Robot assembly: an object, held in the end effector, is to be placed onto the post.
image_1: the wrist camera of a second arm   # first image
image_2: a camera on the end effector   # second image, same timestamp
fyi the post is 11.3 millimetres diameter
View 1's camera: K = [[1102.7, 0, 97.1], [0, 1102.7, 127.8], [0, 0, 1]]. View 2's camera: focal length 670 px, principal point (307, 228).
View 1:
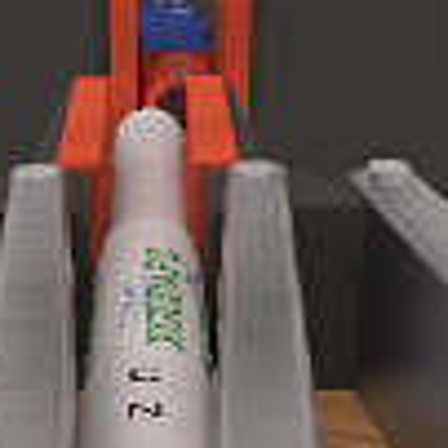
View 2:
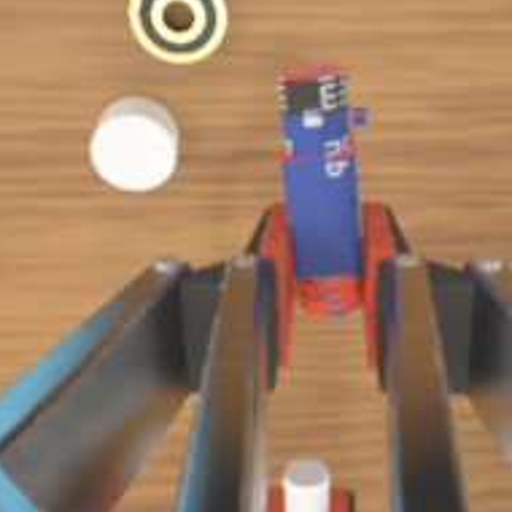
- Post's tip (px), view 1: (150, 140)
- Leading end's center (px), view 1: (183, 110)
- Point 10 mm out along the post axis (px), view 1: (150, 121)
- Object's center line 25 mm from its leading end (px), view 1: (172, 65)
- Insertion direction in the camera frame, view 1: [-0.05, 0.33, -0.94]
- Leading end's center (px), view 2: (331, 300)
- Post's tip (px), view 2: (306, 473)
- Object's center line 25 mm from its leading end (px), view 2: (323, 207)
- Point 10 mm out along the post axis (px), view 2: (305, 440)
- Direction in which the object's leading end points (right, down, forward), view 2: [0.09, 0.90, 0.42]
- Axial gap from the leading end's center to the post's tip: 44 mm
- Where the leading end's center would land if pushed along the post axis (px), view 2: (332, 449)
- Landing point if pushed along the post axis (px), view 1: (190, 192)
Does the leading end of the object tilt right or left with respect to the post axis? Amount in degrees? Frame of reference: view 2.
4° right
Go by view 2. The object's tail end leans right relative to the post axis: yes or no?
No
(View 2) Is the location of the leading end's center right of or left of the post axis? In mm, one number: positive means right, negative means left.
+7
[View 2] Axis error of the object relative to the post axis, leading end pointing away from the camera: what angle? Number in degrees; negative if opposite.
+6
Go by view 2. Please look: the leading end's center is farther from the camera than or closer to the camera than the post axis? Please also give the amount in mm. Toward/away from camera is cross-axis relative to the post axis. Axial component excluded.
9 mm farther
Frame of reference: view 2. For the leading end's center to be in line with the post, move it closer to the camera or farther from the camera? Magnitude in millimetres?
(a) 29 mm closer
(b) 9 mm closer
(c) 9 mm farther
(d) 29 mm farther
b
